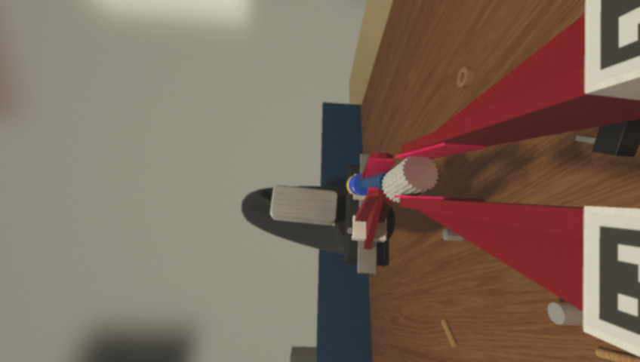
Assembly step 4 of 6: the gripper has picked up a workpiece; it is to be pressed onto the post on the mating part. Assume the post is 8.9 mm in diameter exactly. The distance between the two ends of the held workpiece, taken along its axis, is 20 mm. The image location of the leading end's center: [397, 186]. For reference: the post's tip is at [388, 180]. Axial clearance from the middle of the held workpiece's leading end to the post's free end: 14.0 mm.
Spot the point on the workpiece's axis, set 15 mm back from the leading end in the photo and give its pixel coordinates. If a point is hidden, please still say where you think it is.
[414, 176]
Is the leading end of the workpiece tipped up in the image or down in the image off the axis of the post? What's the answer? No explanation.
down
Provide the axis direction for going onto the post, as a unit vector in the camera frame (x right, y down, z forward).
[-0.04, 0.04, 1.00]
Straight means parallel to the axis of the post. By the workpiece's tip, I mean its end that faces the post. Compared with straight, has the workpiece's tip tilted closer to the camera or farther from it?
Closer to the camera.
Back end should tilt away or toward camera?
toward
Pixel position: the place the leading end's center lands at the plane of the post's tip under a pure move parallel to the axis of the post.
[388, 186]
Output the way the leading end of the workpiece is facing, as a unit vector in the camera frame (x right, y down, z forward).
[-0.18, 0.29, 0.94]
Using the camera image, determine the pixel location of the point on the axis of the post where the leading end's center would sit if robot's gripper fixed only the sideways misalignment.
[397, 179]
